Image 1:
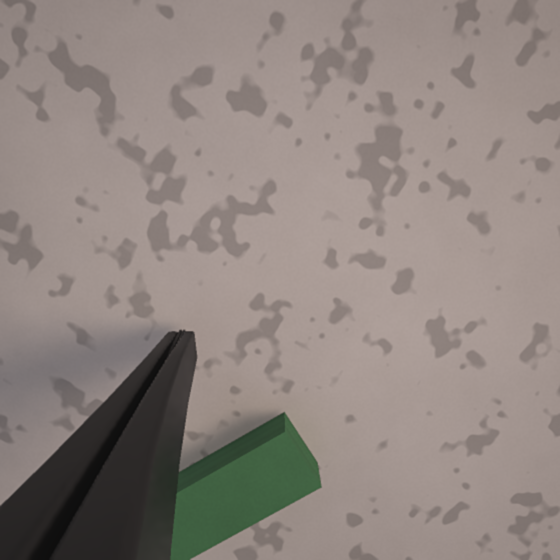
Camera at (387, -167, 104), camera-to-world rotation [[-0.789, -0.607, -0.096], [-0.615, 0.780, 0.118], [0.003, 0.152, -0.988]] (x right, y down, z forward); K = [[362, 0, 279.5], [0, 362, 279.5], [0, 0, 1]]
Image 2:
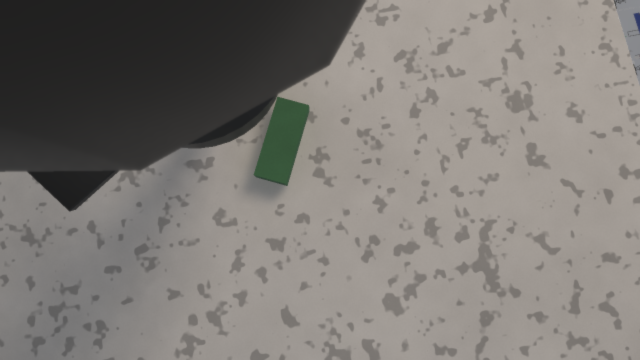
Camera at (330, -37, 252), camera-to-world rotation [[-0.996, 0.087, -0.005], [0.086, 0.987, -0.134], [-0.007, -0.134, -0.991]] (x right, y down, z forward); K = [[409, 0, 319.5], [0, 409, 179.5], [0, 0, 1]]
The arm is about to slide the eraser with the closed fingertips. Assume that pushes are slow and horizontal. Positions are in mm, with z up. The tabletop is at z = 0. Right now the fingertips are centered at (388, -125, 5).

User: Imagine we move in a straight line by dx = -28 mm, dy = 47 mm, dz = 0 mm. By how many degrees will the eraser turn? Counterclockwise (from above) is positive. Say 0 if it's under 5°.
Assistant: 26

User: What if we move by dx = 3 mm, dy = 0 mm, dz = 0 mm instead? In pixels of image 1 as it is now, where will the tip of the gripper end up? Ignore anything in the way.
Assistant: (176, 336)

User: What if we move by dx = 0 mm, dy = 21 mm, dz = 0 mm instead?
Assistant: (142, 396)
